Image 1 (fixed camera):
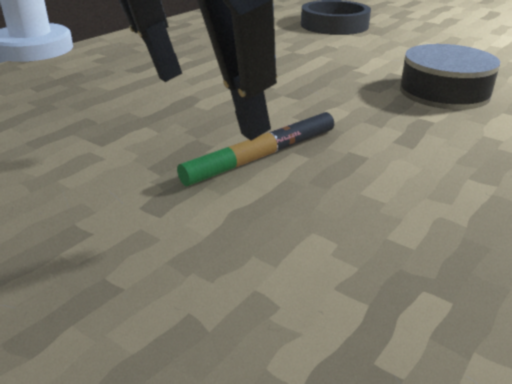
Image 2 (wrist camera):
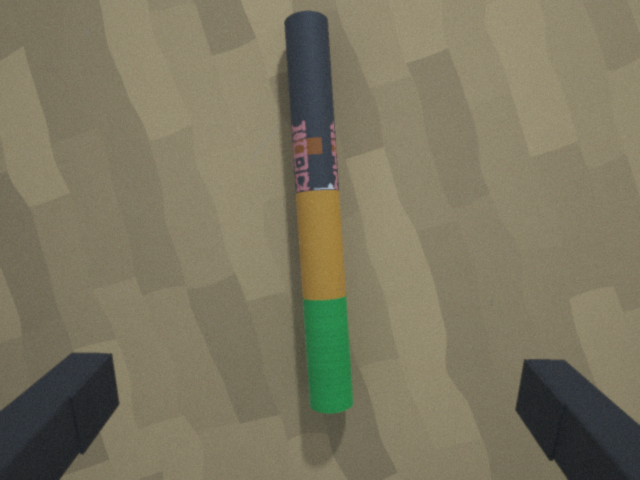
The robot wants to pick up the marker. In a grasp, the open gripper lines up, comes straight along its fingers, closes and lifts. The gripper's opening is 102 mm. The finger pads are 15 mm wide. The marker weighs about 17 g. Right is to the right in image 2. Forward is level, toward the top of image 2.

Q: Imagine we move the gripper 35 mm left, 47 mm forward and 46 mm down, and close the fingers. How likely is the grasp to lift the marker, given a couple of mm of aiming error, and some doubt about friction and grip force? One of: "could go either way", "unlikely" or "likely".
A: likely

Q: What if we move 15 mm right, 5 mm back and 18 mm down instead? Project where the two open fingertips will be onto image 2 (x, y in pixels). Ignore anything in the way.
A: (196, 373) and (539, 378)

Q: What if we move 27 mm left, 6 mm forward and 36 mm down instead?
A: (91, 323) and (388, 328)
